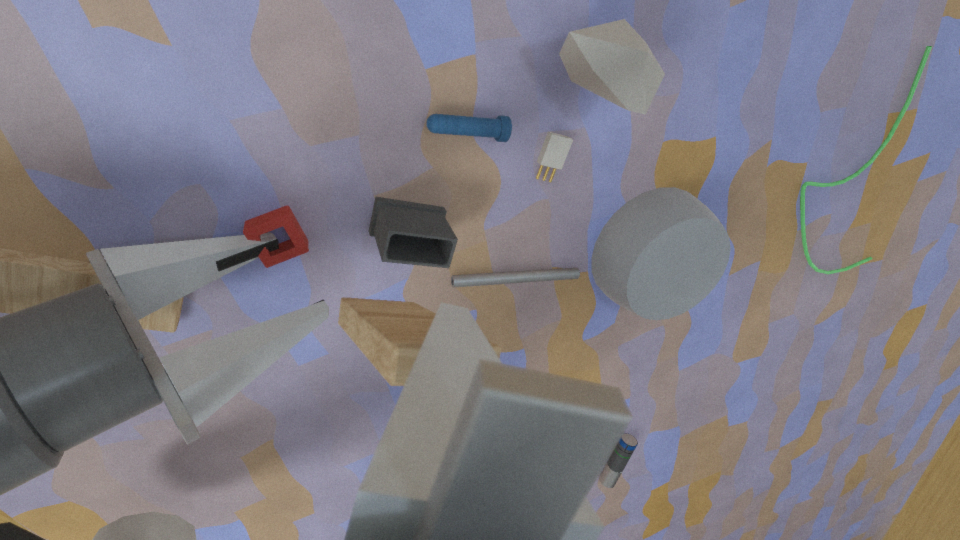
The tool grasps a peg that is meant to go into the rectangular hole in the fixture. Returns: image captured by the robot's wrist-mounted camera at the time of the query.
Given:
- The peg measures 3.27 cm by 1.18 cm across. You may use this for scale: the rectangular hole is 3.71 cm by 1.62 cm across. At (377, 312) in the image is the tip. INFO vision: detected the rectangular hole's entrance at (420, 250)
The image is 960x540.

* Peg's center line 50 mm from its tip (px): (410, 337)
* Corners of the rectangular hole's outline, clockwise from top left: (391, 233), (454, 241), (447, 265), (385, 259)
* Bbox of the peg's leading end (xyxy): [340, 299, 411, 325]
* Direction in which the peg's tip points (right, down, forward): [-0.42, -0.09, 0.90]
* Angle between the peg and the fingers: 30°
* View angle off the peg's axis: 17°
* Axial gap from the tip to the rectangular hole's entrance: 64.9 mm
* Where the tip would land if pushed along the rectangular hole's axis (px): (360, 243)
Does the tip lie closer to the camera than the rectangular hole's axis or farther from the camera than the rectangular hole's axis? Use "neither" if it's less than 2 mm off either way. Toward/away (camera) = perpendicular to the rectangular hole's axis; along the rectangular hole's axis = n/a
Closer
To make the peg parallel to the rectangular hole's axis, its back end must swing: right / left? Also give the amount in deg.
Left, 13°
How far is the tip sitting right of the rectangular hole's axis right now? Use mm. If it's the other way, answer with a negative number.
-29.9
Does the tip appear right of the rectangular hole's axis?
No
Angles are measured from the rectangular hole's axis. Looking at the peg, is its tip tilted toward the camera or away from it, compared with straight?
away
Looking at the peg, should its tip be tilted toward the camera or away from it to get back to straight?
toward
